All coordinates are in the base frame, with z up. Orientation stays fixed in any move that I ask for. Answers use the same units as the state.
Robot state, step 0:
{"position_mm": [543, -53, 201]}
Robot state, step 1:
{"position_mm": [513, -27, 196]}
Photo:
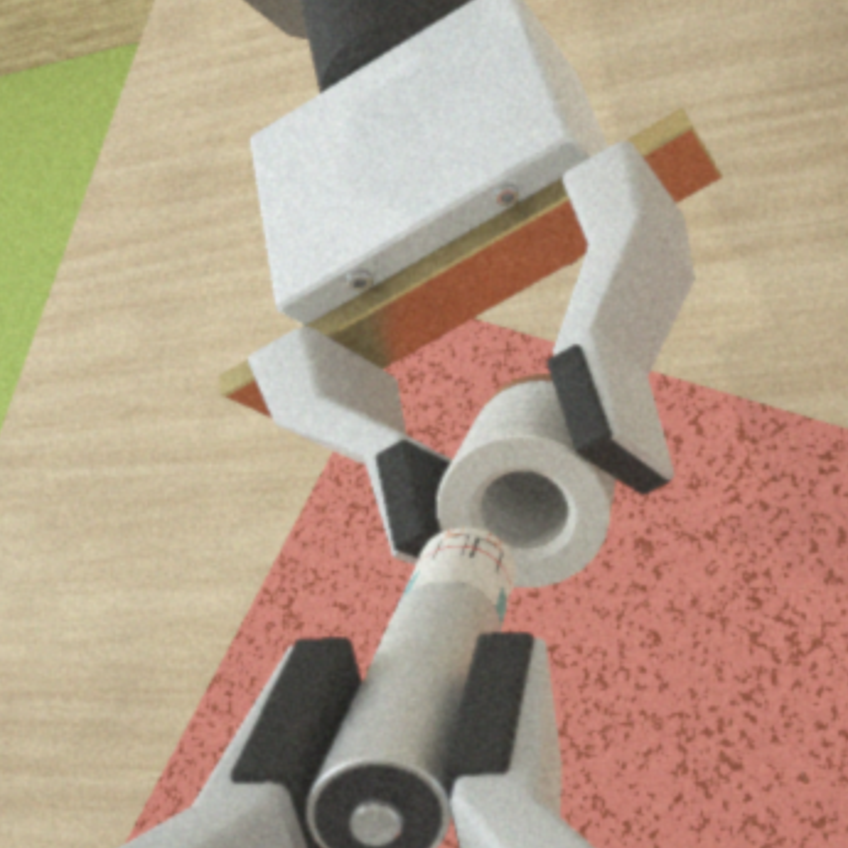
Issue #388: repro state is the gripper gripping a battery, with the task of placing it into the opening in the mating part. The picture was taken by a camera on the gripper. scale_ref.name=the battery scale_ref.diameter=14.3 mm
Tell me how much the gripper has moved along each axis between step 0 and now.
[-30, 26, -5]

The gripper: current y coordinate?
-27
